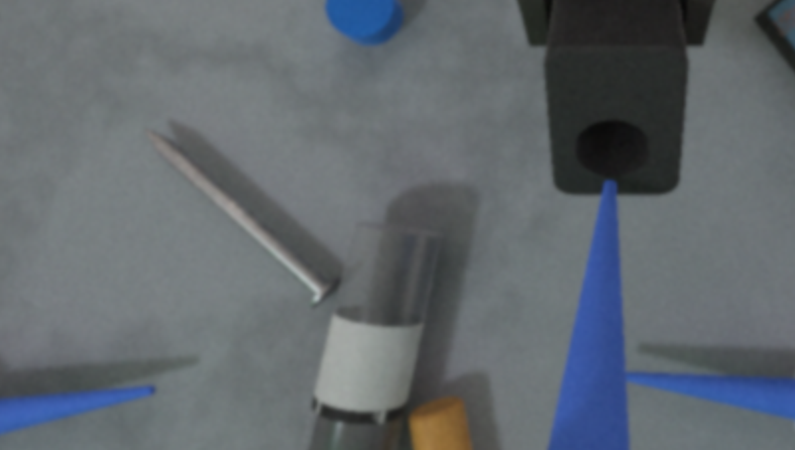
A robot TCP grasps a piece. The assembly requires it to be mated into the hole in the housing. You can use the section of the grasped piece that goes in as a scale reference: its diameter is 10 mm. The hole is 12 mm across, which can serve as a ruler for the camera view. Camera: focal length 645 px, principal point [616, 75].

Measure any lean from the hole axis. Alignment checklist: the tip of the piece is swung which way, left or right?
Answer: right
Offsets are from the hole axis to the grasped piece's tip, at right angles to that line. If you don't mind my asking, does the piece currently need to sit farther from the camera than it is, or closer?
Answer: closer
